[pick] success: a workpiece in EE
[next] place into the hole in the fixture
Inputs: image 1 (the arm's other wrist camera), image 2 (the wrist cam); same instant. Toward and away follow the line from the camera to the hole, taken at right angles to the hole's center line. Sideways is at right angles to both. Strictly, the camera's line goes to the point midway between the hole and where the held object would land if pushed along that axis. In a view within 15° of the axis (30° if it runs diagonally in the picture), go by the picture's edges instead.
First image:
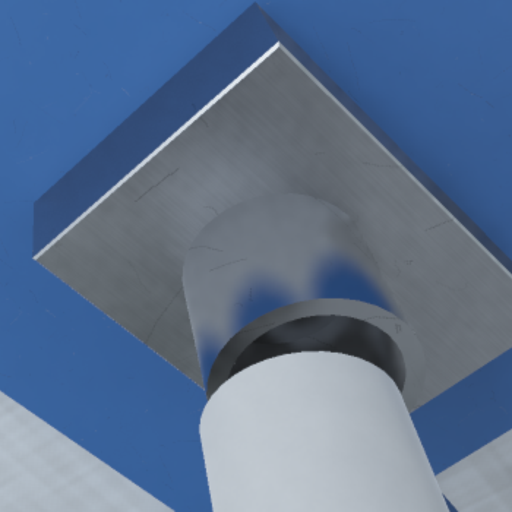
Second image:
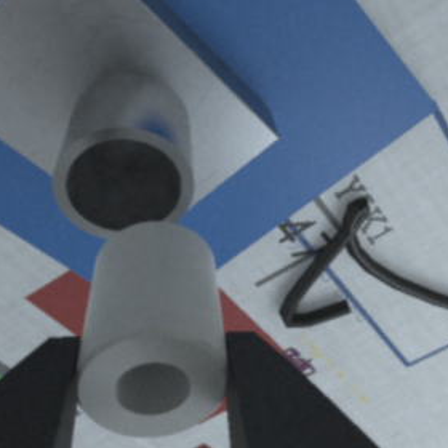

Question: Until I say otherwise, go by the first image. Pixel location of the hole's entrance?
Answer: (315, 385)

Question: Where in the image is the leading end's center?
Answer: (300, 422)

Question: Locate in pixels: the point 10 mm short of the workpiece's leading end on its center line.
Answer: (318, 484)

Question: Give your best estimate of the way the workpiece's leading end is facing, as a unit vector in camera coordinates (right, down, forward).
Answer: [0.00, -0.56, 0.83]

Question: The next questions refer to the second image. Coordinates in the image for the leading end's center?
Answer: (155, 270)

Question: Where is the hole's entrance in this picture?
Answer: (124, 187)

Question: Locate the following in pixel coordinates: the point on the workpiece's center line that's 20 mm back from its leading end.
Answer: (154, 338)

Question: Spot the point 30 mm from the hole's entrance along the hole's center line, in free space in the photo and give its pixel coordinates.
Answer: (114, 277)

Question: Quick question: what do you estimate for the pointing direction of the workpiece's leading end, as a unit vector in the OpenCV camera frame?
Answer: [-0.11, -0.43, 0.90]

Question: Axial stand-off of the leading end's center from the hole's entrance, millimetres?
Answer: 18 mm

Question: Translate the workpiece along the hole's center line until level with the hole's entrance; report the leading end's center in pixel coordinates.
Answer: (156, 219)

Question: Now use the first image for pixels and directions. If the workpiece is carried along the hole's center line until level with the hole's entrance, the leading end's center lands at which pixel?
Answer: (271, 335)

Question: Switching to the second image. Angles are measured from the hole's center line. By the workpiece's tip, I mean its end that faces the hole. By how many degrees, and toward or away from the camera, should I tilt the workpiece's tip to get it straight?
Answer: 4.9 degrees, toward the camera.

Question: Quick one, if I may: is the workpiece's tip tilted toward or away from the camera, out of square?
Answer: Away

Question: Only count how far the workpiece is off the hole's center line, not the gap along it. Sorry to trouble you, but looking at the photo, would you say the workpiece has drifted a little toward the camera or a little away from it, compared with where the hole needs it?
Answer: away

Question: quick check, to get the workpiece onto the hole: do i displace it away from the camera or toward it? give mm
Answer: toward the camera, 10 mm

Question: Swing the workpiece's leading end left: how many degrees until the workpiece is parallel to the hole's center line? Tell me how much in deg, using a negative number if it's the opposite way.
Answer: +0.2

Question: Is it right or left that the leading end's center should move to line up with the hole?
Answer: left

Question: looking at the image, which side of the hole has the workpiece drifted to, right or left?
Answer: right

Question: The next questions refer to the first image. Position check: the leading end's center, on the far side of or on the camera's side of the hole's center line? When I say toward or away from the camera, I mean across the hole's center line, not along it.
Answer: camera's side

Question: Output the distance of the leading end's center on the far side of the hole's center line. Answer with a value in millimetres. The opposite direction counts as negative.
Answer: -12
